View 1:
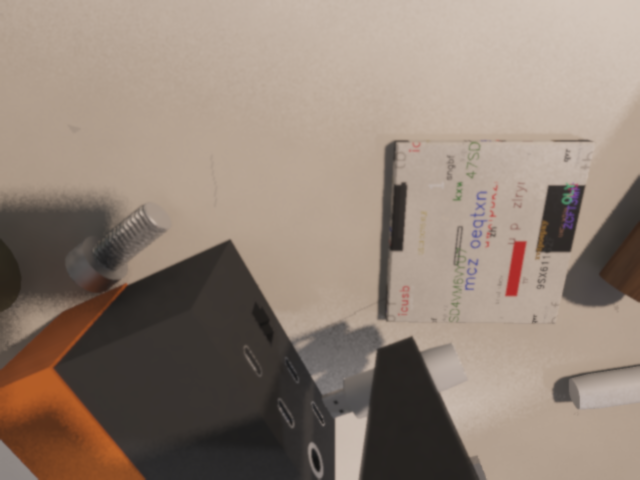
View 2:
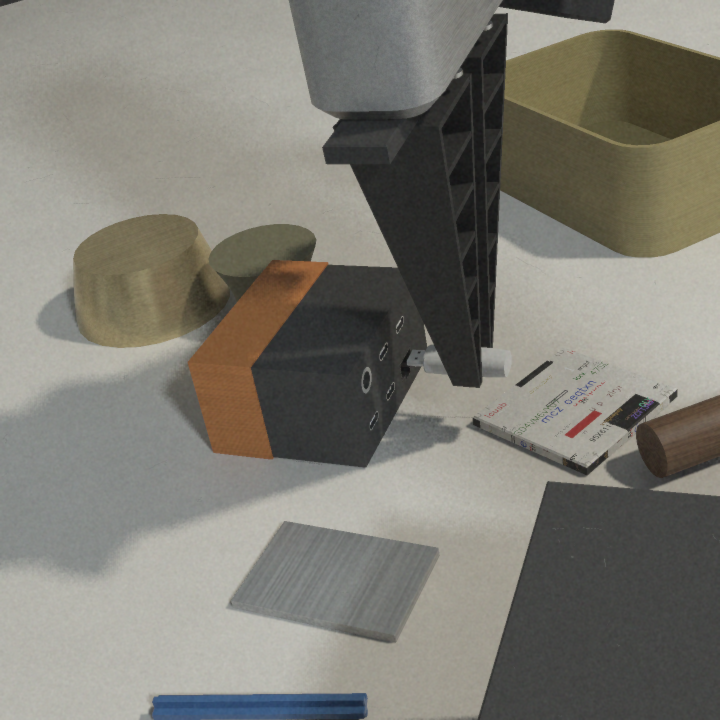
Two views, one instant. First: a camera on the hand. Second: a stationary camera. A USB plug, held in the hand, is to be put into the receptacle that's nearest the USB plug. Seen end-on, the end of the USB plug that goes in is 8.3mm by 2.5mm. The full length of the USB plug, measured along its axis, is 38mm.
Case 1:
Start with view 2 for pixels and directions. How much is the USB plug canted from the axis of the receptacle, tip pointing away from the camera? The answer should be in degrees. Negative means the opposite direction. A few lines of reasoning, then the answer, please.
If it were straight, the USB plug would be seen about 71° from end-on
It's seen about 70° from end-on
Its tail end leans 71 - 70 = 1° nearer to the camera, so its tip points further from the camera
Final answer: 1
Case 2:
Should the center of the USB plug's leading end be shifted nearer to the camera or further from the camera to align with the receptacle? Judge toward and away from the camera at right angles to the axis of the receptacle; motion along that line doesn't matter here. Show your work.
View 2: tip at (409, 357), receptacle at (383, 351)
View 1: tip at (327, 407), receptacle at (285, 413)
Let g be the gap along the axis, d the offset away from view 2's camera, and s the offset downward in view 2
s ≈ 1.5 mm
In view 2 it looks 9.9 mm out along the axis: 0.93 g + 0.36 d = 9.9
In view 1 it looks 2.2 mm across the axis (down is positive): -1.0 d - 0.06 s = 2.2
Solving: g = 11.5 mm, d = -2.3 mm
Final answer: further
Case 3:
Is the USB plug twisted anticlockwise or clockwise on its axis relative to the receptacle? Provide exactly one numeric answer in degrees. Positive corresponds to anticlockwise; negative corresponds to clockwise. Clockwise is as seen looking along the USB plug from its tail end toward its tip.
4
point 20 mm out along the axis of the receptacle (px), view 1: (352, 389)
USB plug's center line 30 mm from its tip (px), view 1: (431, 371)
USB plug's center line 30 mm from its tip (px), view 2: (487, 362)
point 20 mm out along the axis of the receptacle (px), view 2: (433, 355)
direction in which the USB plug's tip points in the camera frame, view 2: [-0.92, -0.06, 0.38]
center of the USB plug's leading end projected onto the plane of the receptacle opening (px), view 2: (381, 355)
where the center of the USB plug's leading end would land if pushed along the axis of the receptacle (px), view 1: (290, 420)
